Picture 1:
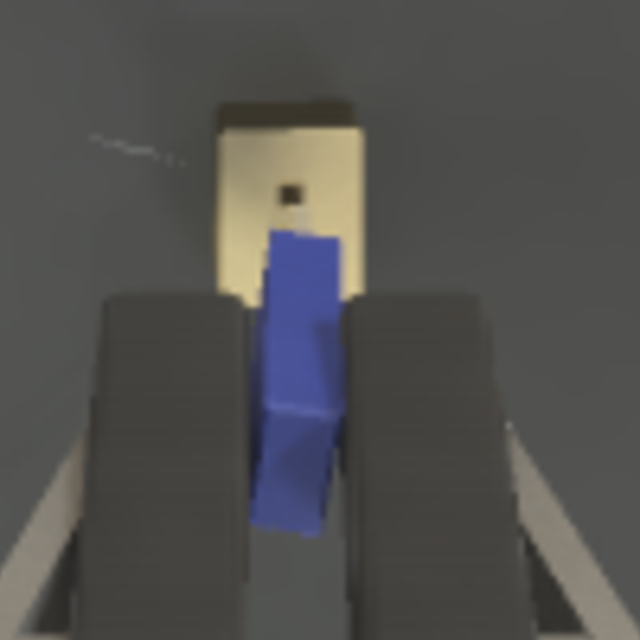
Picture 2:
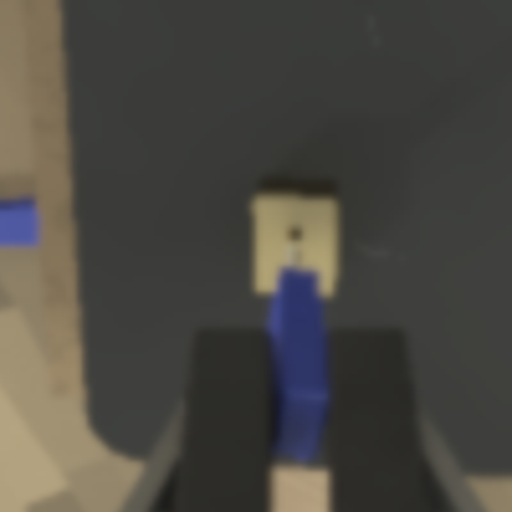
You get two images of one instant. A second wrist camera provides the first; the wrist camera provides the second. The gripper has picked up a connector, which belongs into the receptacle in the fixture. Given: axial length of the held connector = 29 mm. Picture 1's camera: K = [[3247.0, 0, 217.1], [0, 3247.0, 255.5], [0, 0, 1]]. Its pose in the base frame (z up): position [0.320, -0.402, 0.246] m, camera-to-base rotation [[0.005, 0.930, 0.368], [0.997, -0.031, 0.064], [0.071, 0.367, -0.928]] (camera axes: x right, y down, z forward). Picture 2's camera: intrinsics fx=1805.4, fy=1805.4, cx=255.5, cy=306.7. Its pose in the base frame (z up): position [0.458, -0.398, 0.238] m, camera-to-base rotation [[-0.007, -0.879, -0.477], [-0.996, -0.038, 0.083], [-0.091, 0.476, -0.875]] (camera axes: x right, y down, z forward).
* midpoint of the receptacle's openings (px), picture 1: [291, 219]
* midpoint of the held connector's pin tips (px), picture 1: [297, 235]
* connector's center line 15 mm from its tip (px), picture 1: [295, 347]
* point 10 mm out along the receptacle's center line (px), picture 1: [309, 290]
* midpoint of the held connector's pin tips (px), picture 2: [291, 259]
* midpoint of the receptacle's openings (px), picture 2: [294, 246]
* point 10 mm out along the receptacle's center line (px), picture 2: [286, 296]
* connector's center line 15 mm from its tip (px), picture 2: [296, 339]
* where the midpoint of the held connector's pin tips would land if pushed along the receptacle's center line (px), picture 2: [293, 247]
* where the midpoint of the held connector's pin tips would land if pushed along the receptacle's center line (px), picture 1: [293, 218]
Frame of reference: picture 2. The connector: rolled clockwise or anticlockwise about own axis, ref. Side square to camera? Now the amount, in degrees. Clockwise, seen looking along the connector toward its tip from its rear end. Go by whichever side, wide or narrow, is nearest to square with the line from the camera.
Can't tell exactly from this view: probably between 20.0 deg clockwise and 18.0 deg anticlockwise. I'd look again from closer, or from another side.
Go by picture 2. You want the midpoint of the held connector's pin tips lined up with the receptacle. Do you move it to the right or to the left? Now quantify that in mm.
0 mm
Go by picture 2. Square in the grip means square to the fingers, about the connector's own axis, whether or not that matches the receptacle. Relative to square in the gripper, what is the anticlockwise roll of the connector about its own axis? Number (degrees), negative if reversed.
-8.7
